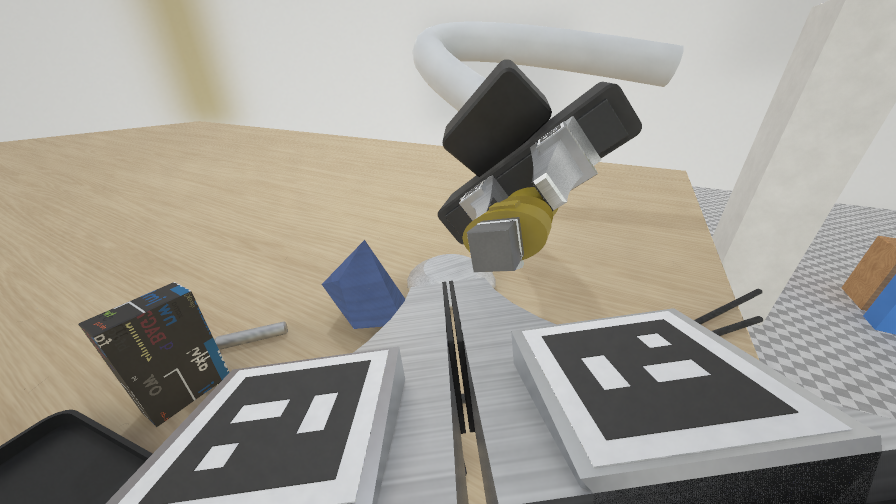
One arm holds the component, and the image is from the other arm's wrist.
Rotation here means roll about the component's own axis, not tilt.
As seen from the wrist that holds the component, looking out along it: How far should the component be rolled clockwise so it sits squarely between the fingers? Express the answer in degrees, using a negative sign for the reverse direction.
+26
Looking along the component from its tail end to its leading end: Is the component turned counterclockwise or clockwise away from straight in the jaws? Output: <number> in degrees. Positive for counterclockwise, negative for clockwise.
+26
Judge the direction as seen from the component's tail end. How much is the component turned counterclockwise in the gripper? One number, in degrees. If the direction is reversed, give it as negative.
+26
